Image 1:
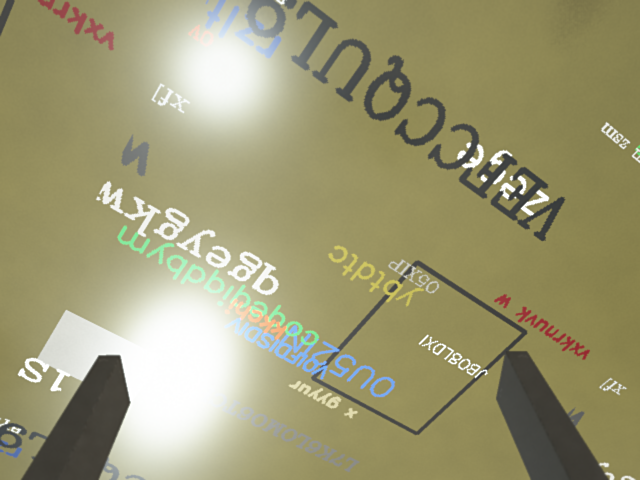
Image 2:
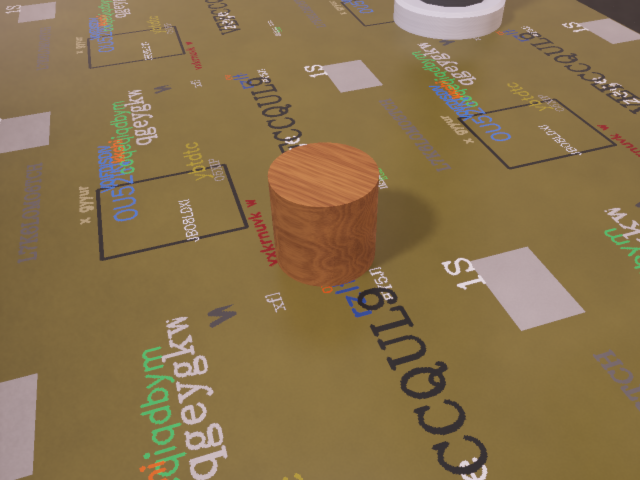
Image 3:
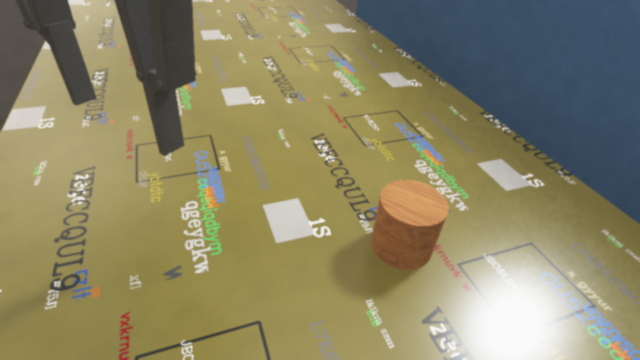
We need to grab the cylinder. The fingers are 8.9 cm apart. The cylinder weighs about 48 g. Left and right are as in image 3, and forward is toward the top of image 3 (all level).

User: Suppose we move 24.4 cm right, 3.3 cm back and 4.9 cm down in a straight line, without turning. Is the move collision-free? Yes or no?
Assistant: No
